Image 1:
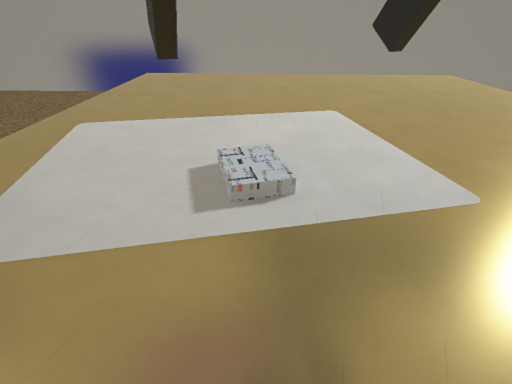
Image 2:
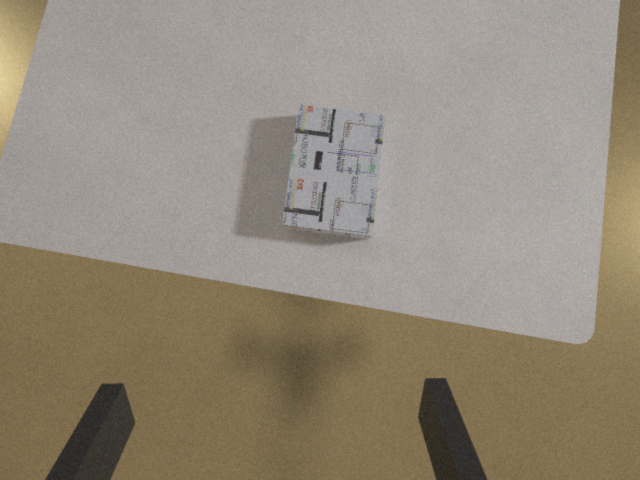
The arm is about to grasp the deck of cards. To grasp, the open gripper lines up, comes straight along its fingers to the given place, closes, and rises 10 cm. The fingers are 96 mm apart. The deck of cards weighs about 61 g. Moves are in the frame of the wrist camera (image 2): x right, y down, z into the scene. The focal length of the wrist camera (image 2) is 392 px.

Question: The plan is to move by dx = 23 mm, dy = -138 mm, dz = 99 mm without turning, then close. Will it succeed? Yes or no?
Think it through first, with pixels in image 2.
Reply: Open fingertips: (253, 93) and (416, 95)
Their height above the table: 46 mm
Way in: clear.
Between the pads: nothing. They close 43 mm to the side of it.
Answer: No
